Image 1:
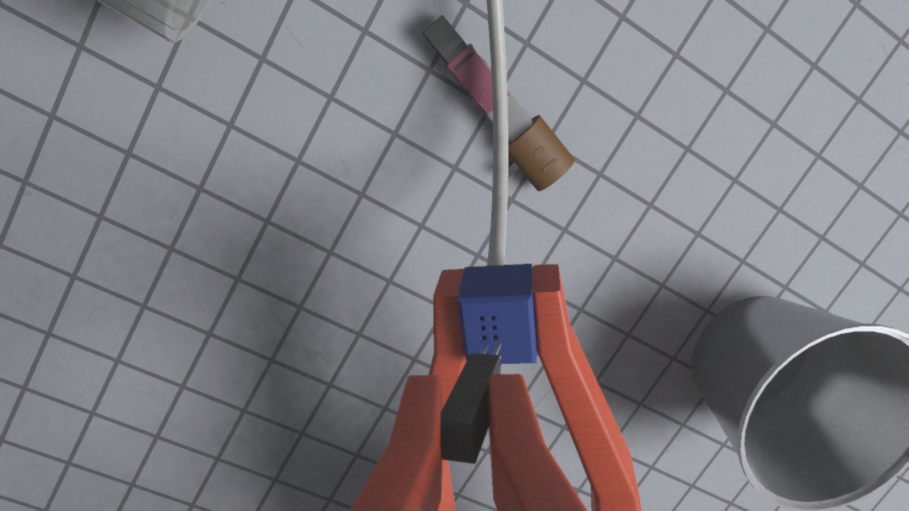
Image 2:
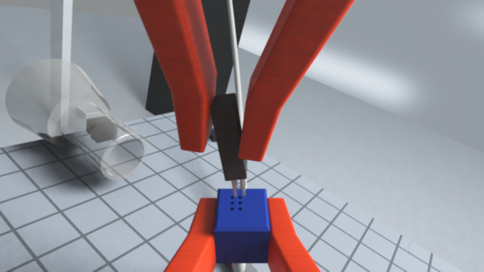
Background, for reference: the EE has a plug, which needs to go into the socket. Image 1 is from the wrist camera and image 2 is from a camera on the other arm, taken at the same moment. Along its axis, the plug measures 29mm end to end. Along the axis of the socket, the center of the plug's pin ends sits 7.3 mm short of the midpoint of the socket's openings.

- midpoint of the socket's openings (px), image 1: (488, 328)
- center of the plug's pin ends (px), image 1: (493, 355)
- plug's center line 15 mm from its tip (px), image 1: (476, 394)
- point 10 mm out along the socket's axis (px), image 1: (485, 354)
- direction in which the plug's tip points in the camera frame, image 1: [0.28, -0.36, 0.89]
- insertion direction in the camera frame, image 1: [0.12, -0.45, 0.89]
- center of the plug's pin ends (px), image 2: (240, 190)
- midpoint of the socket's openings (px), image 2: (235, 202)
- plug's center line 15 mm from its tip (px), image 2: (232, 147)
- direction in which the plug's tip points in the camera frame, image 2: [0.15, 0.88, 0.46]
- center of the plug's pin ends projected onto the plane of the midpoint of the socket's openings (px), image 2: (240, 207)
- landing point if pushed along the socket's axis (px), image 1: (495, 335)
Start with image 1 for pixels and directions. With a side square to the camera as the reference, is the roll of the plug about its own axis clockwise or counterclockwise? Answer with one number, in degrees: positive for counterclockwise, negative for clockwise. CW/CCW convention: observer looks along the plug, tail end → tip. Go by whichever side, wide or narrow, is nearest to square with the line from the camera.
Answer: 23
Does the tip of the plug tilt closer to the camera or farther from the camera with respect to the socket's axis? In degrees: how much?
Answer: 4° farther
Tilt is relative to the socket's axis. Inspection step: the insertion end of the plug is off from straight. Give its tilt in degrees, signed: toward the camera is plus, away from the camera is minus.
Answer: -4°
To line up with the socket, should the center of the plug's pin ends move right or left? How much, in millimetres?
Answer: 2 mm left
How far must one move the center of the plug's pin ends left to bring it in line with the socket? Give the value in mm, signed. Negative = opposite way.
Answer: 2
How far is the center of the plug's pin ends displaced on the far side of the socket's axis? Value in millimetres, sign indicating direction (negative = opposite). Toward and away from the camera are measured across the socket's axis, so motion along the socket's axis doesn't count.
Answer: 2
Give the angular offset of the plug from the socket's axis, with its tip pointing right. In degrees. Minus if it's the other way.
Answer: 10
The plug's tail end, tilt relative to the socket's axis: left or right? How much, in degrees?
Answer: 10° left
